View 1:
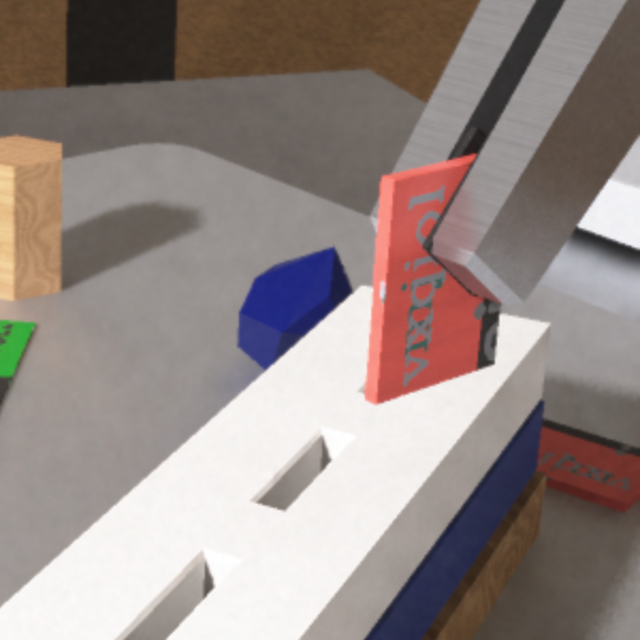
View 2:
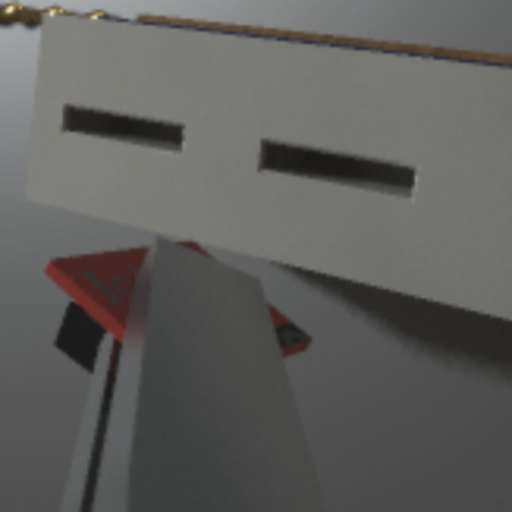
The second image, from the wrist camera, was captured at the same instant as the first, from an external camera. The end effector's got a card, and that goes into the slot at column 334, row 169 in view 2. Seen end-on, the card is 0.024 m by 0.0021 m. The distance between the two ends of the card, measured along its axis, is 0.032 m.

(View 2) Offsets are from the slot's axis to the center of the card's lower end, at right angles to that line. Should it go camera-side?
Yes.
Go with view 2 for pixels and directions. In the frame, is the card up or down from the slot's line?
It's down from the line in the frame.
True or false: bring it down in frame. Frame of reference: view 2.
False
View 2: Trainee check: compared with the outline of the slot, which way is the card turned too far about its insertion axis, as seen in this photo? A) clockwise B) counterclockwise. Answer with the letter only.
A
